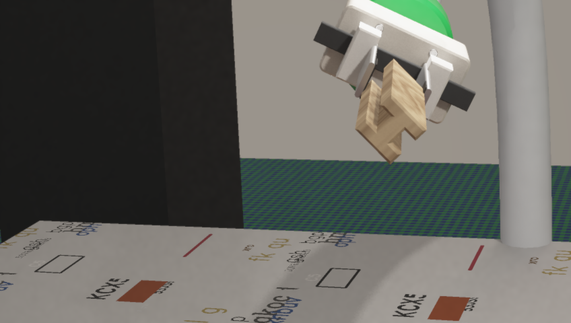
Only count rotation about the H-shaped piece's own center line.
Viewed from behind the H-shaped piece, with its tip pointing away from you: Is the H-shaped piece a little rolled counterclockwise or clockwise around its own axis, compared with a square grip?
Counterclockwise
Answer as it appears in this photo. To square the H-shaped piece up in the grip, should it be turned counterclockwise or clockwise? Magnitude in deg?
20.6 degrees counterclockwise
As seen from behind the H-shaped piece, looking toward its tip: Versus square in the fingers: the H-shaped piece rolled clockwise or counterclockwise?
Counterclockwise
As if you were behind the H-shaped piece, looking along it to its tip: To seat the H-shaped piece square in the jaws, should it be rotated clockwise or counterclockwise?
Clockwise
